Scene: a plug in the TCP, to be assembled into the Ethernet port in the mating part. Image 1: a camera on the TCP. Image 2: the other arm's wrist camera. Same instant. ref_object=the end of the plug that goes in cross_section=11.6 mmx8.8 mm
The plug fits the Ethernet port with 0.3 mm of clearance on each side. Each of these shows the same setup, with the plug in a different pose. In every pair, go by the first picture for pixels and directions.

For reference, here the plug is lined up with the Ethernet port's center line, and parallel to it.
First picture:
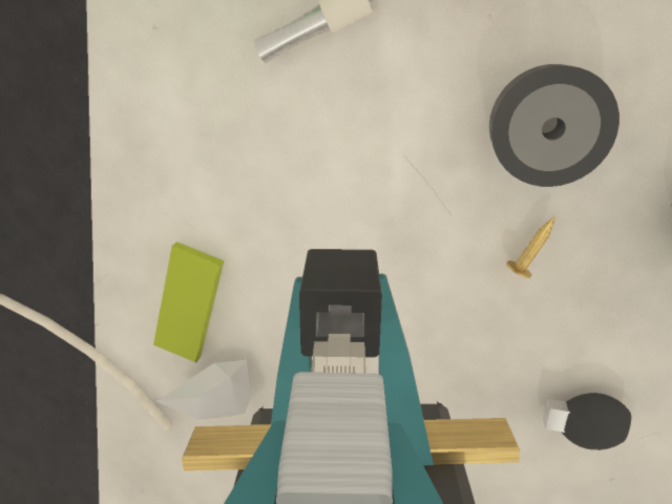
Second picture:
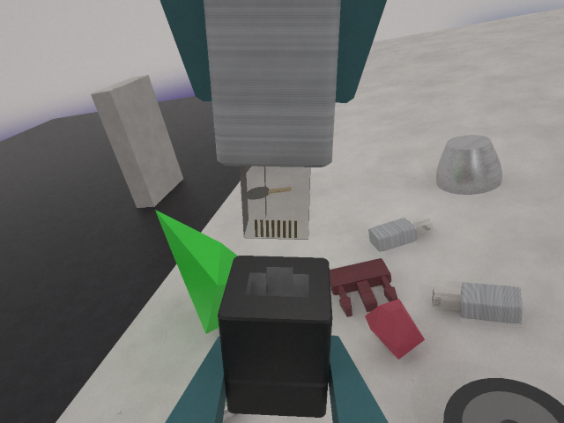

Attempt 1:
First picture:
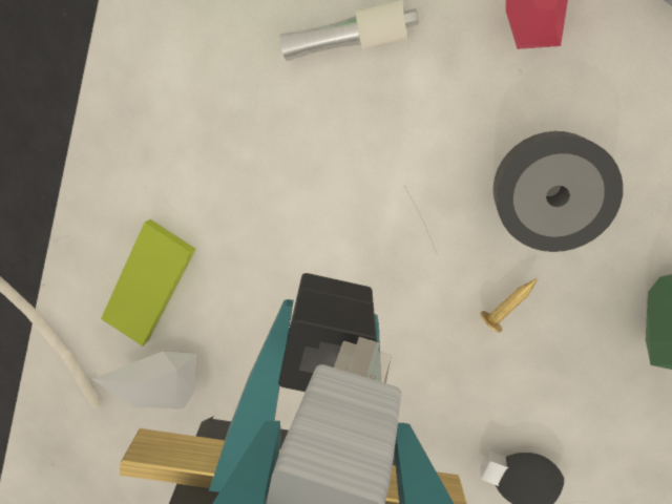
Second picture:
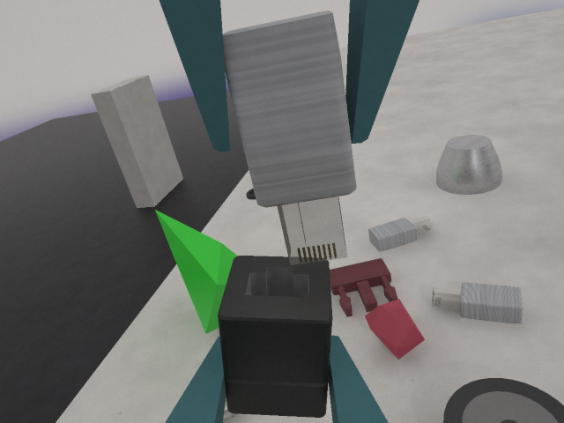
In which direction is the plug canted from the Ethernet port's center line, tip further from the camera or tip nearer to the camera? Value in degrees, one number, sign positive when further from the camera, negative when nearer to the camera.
2.9

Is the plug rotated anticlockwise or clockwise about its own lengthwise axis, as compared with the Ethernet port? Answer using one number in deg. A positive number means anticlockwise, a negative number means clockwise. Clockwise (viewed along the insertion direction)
1.5

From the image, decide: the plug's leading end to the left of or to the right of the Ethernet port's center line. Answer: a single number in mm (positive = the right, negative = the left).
9.1

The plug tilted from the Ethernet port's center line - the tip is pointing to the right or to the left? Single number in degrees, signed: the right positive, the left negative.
10.2

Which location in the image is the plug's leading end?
(364, 359)

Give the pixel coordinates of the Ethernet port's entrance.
(326, 363)

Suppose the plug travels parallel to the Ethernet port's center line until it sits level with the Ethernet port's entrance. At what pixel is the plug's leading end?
(364, 349)

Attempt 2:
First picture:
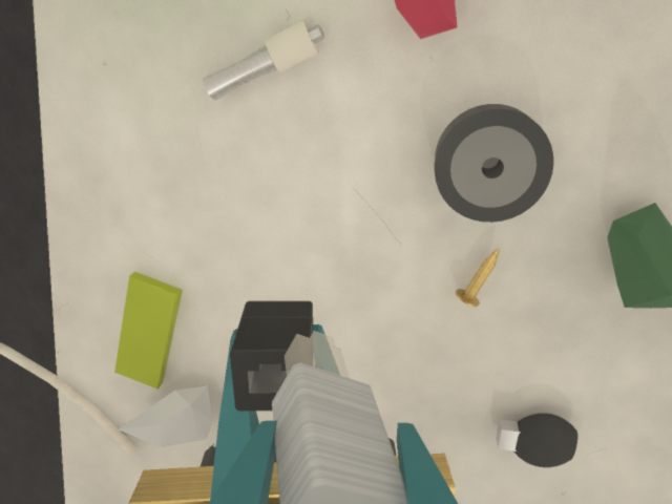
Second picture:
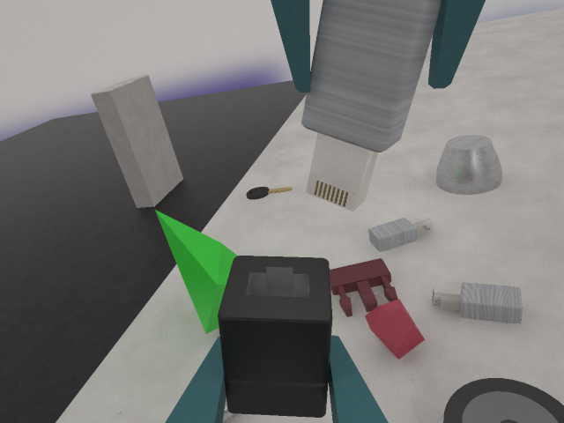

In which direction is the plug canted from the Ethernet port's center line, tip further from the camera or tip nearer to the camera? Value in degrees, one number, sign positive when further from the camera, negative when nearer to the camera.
-0.1

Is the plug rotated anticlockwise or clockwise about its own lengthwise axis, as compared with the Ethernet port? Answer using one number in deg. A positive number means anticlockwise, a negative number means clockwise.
-28.0

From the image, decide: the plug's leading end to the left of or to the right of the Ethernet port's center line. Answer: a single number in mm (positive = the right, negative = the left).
9.4

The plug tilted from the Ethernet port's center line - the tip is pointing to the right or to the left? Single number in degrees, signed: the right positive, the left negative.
-9.0

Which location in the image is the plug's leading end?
(312, 351)

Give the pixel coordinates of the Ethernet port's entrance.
(271, 382)

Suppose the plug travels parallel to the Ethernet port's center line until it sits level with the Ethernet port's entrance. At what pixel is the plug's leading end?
(313, 326)

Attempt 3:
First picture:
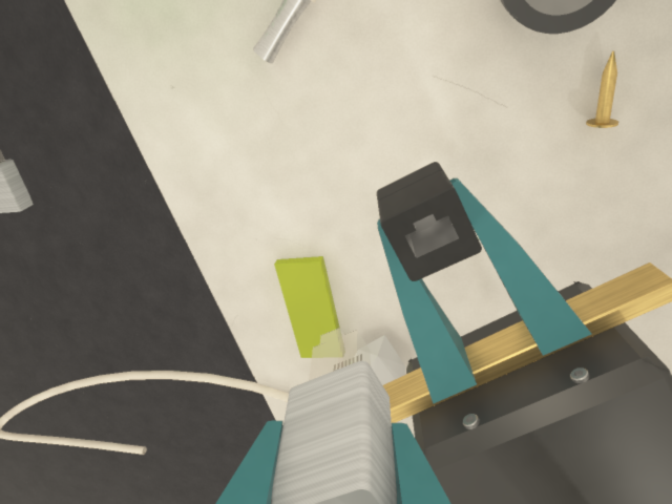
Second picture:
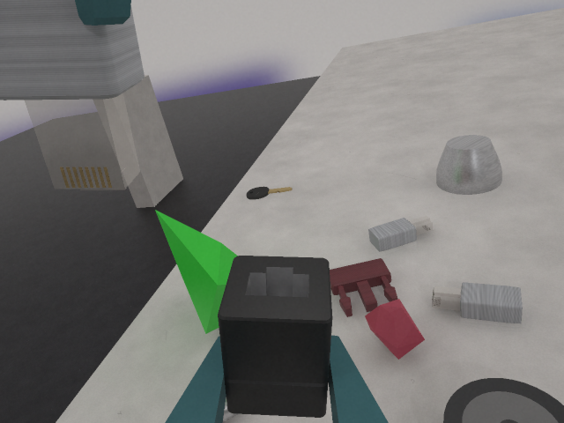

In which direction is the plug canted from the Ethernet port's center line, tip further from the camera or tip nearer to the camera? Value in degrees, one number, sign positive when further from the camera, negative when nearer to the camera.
-1.9

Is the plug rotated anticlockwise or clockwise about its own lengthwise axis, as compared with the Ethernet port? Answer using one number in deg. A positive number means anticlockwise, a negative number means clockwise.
-0.6

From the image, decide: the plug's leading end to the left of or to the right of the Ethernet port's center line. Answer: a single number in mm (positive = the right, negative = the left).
-25.8

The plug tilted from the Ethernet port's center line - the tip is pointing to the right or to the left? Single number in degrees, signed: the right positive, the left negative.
0.8

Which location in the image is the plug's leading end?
(341, 348)

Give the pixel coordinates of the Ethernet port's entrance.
(431, 237)

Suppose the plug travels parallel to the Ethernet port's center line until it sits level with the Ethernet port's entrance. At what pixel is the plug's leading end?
(343, 296)

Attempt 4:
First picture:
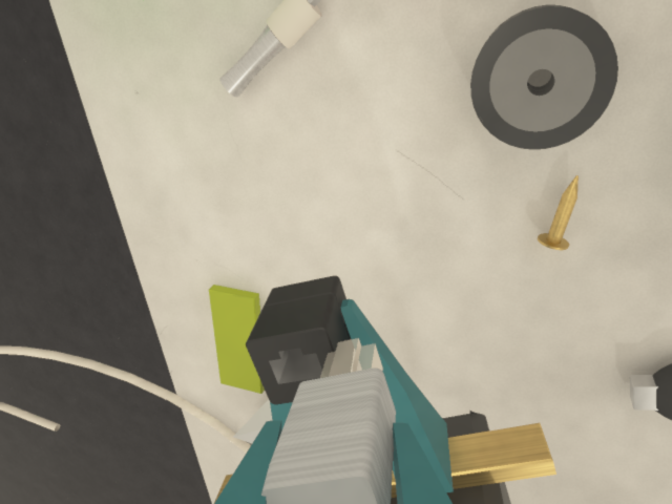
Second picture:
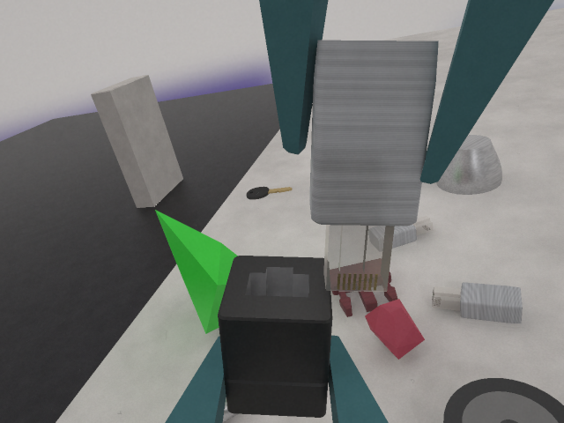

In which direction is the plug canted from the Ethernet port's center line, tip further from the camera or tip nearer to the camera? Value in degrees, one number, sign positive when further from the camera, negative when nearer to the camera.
5.6

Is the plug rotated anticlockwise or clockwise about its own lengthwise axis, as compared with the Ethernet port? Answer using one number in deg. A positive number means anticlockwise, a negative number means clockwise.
2.0

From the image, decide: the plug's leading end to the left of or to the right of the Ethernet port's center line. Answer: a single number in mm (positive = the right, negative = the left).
13.3

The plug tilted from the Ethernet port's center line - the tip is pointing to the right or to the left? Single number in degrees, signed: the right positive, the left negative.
2.6

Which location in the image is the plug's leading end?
(355, 359)

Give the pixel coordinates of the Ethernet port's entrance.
(296, 368)

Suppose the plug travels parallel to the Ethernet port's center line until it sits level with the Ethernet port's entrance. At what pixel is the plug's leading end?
(355, 358)

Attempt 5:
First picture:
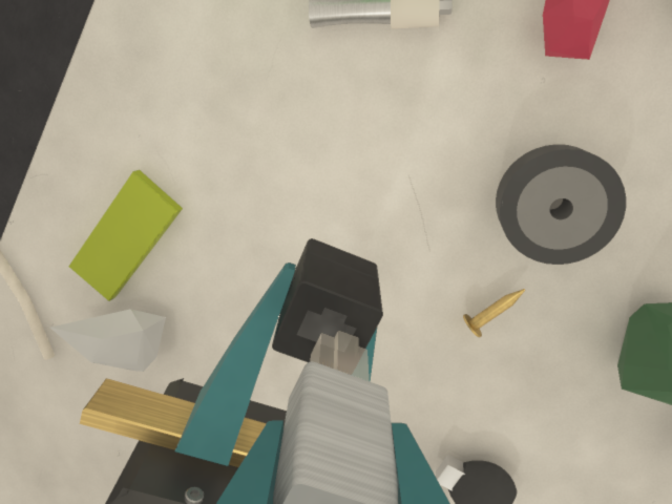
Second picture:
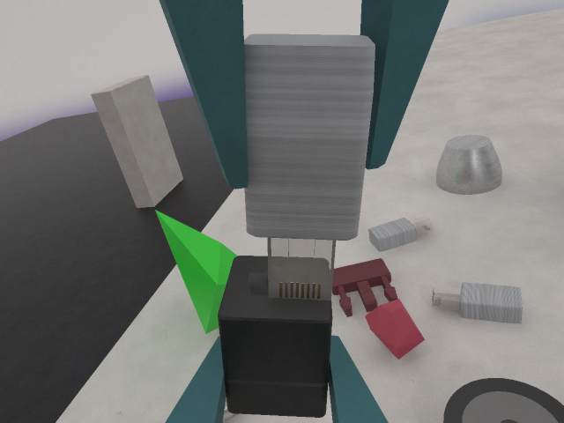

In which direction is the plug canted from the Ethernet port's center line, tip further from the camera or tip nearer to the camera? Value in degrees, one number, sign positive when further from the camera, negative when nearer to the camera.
-1.3

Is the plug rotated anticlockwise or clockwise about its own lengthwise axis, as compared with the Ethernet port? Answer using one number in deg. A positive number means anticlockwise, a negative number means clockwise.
-0.2

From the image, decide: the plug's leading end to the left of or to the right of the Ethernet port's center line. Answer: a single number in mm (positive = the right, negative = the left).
3.2

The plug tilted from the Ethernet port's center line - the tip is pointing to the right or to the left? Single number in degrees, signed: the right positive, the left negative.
-0.2

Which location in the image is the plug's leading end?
(339, 351)

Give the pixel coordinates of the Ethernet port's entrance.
(326, 331)

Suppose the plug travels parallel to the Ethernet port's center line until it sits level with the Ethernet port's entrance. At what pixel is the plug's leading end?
(339, 347)
